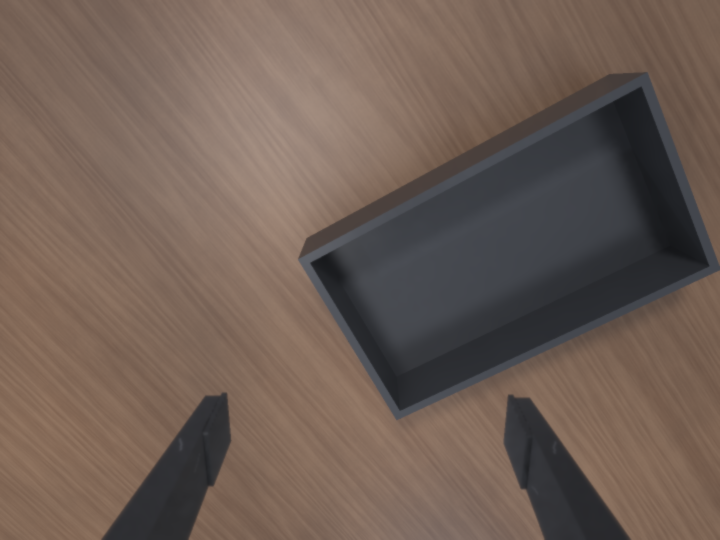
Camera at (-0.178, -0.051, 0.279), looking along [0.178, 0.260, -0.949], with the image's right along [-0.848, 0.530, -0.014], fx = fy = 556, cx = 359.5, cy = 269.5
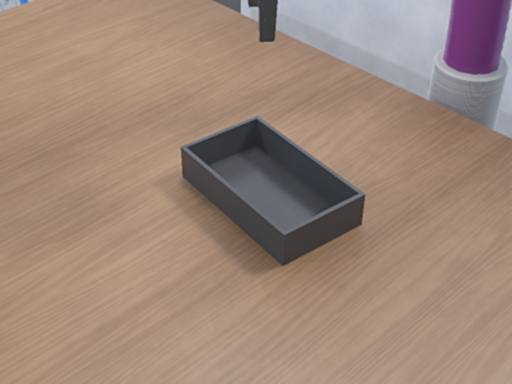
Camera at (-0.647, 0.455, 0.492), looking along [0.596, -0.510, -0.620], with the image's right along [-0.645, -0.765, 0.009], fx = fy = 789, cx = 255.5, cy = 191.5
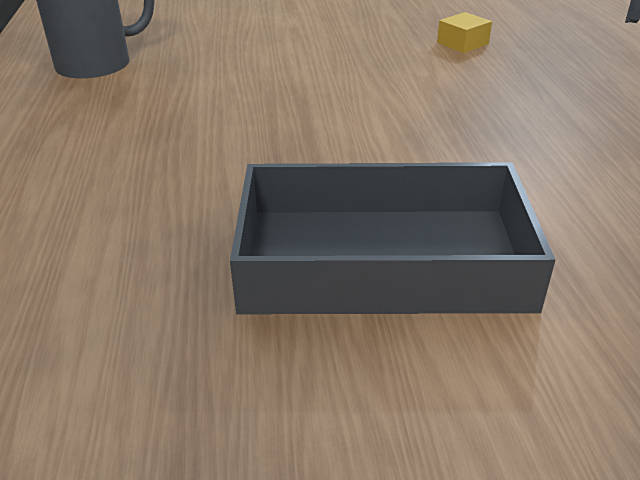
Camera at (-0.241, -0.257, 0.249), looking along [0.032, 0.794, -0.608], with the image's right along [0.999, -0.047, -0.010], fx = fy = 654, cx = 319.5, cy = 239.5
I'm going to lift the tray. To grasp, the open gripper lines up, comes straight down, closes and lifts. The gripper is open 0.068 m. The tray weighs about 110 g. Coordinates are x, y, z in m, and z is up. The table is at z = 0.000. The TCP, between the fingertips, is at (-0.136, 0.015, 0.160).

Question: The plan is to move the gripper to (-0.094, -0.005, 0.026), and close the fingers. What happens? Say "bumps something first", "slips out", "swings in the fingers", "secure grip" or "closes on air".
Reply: secure grip

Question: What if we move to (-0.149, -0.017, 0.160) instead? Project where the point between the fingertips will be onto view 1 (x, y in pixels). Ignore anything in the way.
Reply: (342, 290)

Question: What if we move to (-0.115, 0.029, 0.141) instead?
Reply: (330, 450)

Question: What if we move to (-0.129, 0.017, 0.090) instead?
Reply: (354, 324)

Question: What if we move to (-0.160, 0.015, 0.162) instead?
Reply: (451, 376)

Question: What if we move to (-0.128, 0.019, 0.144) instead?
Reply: (350, 409)

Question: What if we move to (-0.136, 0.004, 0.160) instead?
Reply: (344, 385)

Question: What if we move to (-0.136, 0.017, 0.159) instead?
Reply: (371, 420)
